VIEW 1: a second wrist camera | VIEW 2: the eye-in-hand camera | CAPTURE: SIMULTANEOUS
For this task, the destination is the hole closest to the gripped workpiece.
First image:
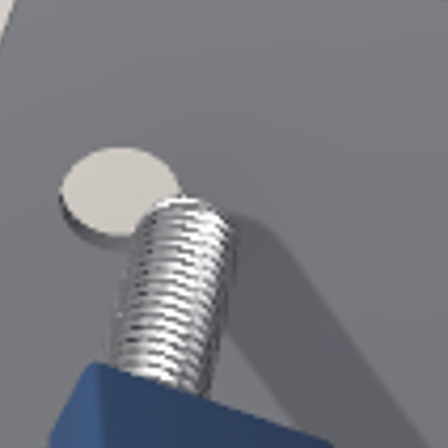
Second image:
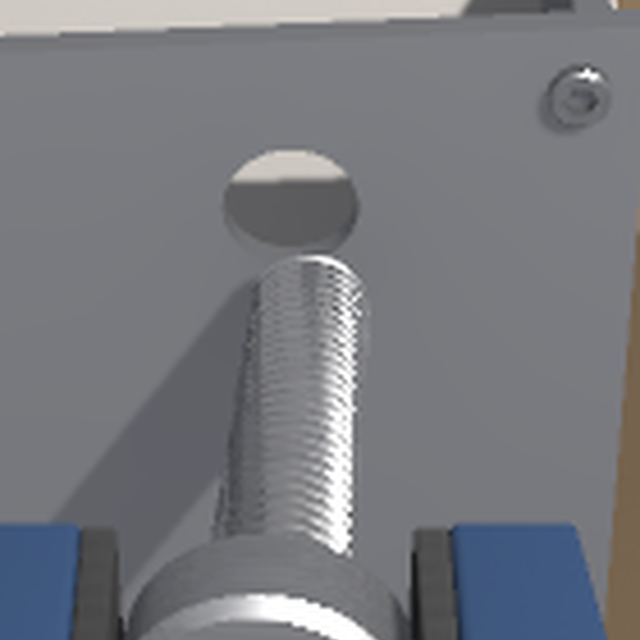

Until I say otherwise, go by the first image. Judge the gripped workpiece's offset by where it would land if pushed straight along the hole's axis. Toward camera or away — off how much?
1.1 mm away from the camera.

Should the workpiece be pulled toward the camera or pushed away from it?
pulled

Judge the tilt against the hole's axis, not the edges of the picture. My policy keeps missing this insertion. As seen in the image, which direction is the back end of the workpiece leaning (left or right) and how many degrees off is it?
Left, 10 degrees

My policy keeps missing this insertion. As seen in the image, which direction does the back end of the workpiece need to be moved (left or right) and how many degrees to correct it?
Right, 10 degrees

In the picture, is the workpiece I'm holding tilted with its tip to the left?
No

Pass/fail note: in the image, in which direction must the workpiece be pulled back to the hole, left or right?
Left
